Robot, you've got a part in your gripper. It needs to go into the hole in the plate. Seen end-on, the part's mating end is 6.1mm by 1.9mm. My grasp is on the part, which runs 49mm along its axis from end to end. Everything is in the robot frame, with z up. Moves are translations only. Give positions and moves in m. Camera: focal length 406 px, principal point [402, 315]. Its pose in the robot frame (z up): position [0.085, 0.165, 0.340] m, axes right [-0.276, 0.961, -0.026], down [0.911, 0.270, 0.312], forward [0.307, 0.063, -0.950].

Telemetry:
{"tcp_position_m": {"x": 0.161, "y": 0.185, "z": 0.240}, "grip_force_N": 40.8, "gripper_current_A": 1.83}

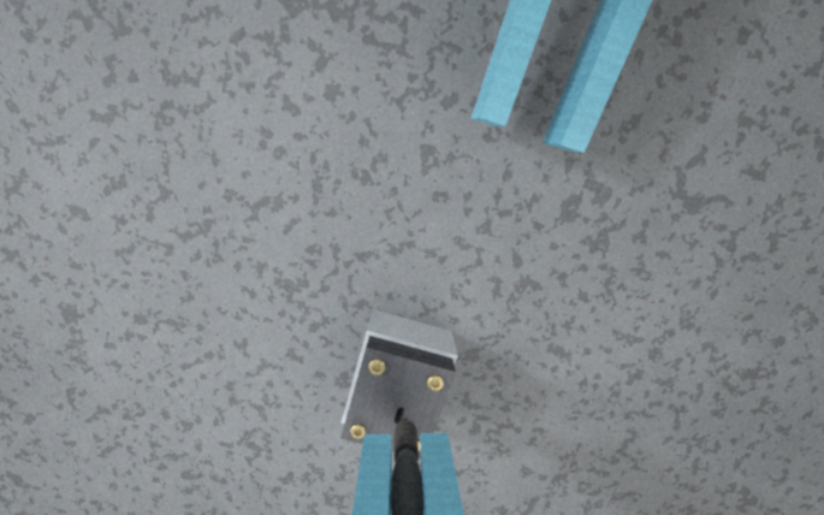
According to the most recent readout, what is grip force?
40.8 N
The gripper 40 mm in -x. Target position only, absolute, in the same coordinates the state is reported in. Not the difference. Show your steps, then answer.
Now at {"x": 0.161, "y": 0.185, "z": 0.240}
Move by {"x": -0.040, "y": 0.000, "z": 0.000}
x: 0.161 - 0.040 = 0.121
y: 0.185 + 0.000 = 0.185
z: 0.240 + 0.000 = 0.240
So: {"x": 0.121, "y": 0.185, "z": 0.240}
